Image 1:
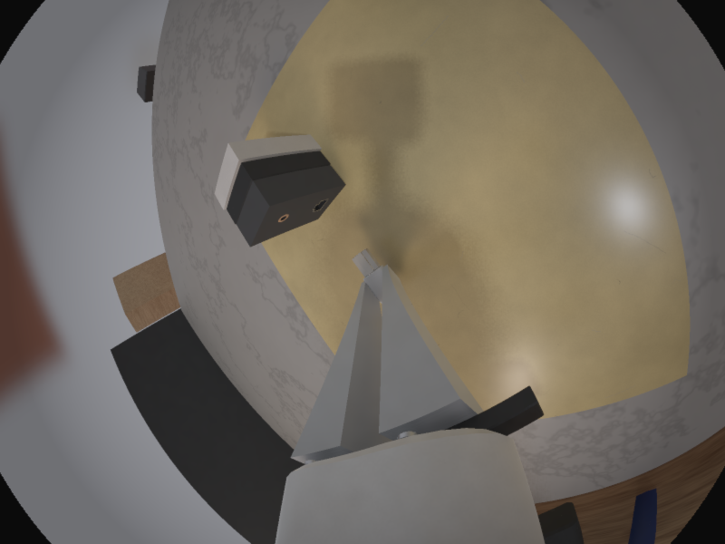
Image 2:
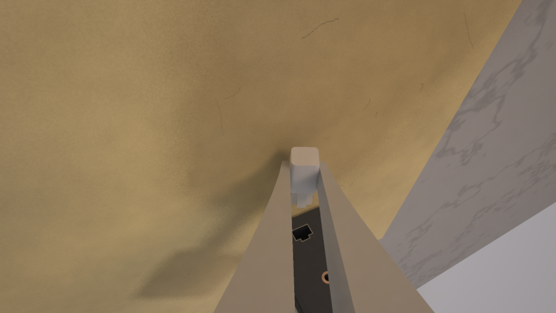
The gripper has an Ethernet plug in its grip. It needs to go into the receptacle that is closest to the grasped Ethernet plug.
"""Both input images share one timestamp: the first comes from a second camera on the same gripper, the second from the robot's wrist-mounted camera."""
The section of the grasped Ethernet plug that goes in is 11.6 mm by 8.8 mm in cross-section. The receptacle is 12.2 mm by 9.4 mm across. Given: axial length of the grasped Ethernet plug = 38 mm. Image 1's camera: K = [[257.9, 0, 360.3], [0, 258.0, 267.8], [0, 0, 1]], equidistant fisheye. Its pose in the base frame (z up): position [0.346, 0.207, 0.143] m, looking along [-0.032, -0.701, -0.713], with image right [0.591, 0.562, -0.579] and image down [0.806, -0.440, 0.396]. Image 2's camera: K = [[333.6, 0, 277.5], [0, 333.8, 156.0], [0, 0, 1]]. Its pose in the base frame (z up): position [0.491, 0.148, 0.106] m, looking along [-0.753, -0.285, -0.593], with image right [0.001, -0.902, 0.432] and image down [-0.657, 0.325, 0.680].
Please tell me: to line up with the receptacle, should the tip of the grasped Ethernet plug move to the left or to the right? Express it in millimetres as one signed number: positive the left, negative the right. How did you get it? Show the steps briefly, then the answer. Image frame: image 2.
Leading end at [300, 199], receptacle at [301, 232]
Gap along the axis ≈ 44.6 mm
Pushed straight in, it lands at [297, 237]
Its miss has a component of 3.8 px to the left
Scale that way ≈ 1.5 px/mm
Offset = 3.8 / 1.5 = 2.5 mm
=> -2.5
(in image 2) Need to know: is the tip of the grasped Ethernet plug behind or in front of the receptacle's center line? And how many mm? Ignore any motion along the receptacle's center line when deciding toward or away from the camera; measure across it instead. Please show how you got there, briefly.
Image 2: leading end at [300, 199], receptacle at [301, 232]
Image 1: leading end at [359, 253], receptacle at [320, 205]
Let g be the gap along the axis, d the offset away from image 2's camera, and s the offset to the right in image 2
s ≈ -2.6 mm
In image 2 it looks 17.8 mm out along the axis: 0.48 g + 0.88 d + 0.01 s = 17.8
In image 1 it looks 41.0 mm out along the axis: 0.95 g + 0.31 d + 0.05 s = 41.0
Solving: g = 44.6 mm, d = -4.1 mm
=> In front, 4.1 mm
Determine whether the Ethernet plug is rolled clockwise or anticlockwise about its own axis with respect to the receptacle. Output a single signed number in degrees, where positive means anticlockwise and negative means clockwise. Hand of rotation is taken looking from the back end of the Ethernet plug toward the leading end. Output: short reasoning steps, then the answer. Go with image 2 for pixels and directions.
Across its leading end, its midline runs from [290, 199] to [311, 199]
Matched to the receptacle, that would run from [291, 203] to [309, 196]
So it's rolled about 27° clockwise
=> -27
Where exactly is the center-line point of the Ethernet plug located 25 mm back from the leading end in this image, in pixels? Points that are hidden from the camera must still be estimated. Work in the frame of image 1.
[381, 283]
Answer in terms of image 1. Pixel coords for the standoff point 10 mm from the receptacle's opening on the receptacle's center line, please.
[328, 216]
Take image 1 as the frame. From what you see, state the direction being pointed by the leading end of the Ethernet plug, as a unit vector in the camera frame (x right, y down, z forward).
[-0.59, -0.81, 0.03]
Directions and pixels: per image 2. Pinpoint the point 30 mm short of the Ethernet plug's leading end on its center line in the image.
[304, 166]
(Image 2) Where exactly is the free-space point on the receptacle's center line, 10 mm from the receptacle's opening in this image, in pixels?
[302, 224]
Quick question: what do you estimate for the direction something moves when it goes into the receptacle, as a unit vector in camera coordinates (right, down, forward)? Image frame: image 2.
[0.00, 0.66, 0.75]
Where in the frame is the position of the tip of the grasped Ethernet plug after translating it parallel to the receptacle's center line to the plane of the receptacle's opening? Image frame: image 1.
[321, 202]
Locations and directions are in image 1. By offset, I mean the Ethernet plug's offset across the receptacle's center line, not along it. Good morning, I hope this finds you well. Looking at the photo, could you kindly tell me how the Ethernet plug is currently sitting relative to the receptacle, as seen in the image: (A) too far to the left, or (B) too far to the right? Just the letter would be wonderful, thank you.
B
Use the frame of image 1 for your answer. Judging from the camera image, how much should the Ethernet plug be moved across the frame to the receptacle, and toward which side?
1.9 mm toward the left
